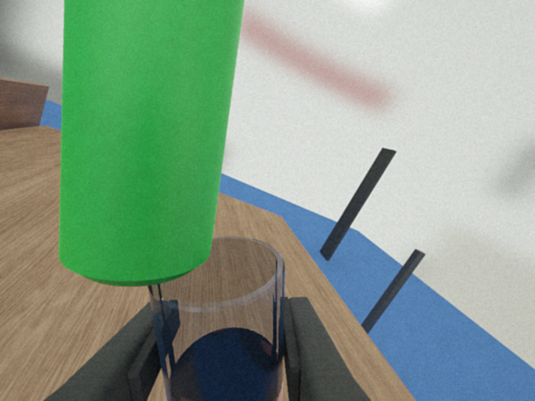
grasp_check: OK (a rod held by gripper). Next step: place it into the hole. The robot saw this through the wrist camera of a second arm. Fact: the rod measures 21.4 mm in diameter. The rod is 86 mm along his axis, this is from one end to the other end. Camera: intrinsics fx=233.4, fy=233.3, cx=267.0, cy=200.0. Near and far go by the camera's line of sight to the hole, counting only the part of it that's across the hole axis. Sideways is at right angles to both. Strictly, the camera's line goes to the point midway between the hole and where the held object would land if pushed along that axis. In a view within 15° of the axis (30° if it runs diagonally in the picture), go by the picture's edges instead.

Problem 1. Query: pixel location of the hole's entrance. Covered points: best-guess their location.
(219, 262)

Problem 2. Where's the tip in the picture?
(144, 258)

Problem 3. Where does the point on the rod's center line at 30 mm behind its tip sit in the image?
(160, 66)

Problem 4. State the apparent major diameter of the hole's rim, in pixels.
121 px

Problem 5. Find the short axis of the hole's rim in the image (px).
63 px

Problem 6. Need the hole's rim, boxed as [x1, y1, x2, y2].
[156, 238, 277, 302]

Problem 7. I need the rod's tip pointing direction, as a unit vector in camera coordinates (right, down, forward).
[-0.17, 0.97, 0.16]

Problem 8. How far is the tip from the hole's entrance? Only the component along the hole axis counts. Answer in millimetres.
3.5 mm

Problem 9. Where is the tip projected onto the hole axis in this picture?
(218, 246)

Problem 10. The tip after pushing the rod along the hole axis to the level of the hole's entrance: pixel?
(147, 276)

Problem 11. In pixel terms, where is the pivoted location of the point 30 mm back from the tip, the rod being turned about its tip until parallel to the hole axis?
(110, 55)

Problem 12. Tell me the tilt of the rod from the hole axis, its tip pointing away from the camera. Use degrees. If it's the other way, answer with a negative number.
-2

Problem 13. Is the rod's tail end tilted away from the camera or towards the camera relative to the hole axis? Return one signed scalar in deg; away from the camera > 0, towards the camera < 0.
2

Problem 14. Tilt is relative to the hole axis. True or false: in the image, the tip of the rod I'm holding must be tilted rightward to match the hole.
True

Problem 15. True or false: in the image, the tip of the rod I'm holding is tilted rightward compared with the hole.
False
